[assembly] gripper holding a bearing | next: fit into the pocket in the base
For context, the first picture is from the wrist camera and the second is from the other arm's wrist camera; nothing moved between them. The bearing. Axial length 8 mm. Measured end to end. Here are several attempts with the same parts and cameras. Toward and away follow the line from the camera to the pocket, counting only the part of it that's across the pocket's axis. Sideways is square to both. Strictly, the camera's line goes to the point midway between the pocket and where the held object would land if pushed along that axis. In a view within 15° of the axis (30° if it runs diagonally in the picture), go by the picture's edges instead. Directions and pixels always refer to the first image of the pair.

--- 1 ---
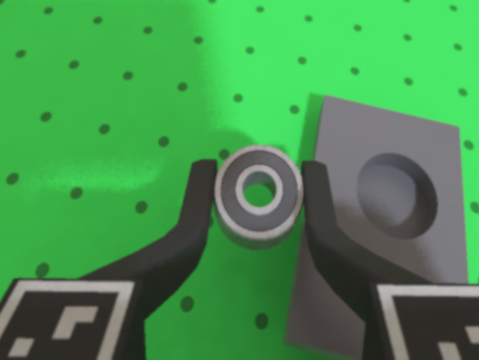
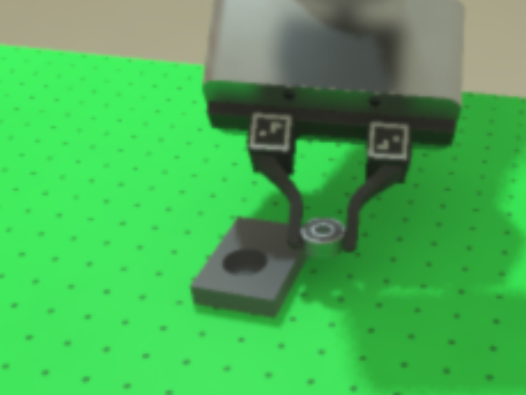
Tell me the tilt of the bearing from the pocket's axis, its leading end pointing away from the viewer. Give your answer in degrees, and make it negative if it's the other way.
0

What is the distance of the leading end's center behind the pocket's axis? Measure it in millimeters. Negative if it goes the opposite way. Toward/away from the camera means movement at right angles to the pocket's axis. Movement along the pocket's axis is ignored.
-20.5
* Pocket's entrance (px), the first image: (396, 193)
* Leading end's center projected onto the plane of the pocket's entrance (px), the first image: (255, 210)

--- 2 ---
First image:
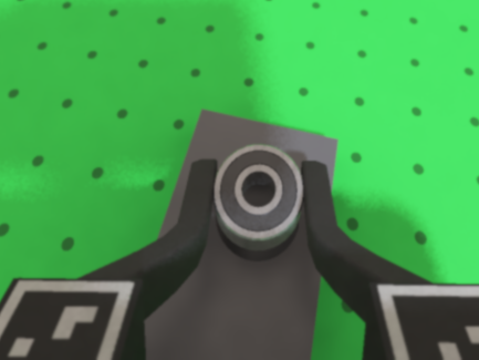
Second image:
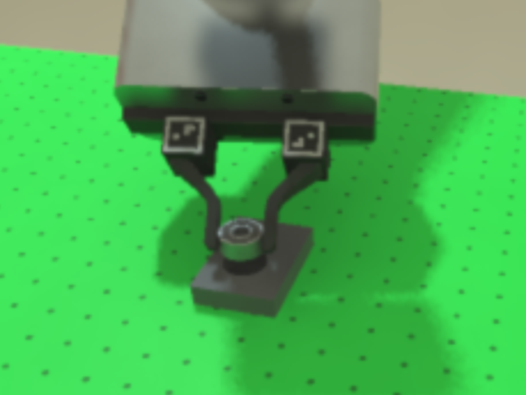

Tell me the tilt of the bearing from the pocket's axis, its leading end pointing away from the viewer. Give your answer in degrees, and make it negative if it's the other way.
0

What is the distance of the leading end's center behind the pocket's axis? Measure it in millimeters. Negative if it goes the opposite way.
0.0
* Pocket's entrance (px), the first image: (258, 212)
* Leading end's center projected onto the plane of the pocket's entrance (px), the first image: (258, 212)

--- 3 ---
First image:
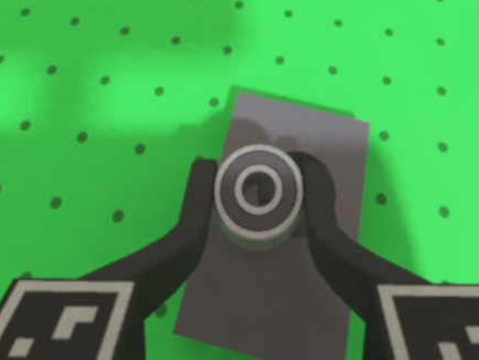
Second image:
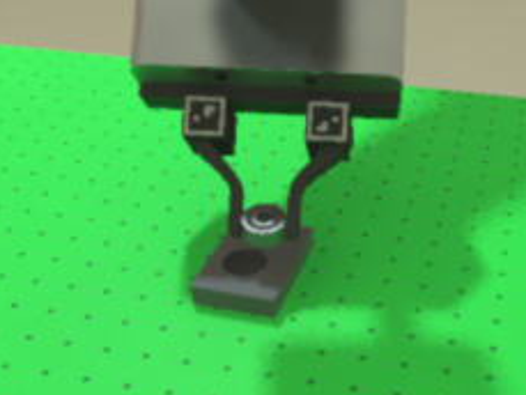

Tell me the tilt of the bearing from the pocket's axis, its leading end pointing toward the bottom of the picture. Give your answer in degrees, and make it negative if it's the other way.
9

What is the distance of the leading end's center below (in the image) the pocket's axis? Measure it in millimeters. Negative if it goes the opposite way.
3.7
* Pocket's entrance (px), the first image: (296, 192)
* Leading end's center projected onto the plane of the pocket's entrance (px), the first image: (257, 210)
